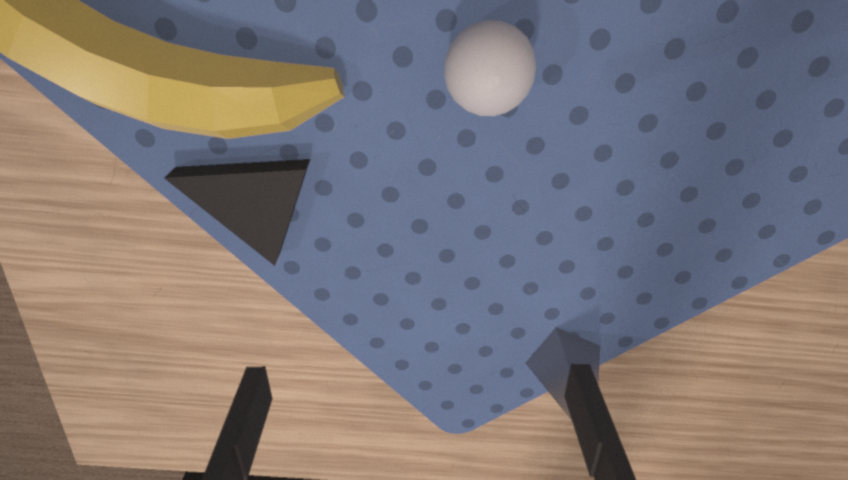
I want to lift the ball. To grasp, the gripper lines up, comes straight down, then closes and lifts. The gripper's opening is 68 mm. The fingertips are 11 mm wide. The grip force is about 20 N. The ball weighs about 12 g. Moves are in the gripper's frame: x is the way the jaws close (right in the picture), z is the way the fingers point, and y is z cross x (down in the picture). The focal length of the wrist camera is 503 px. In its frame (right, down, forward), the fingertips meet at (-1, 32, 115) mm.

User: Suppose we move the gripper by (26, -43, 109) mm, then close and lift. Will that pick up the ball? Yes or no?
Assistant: Yes
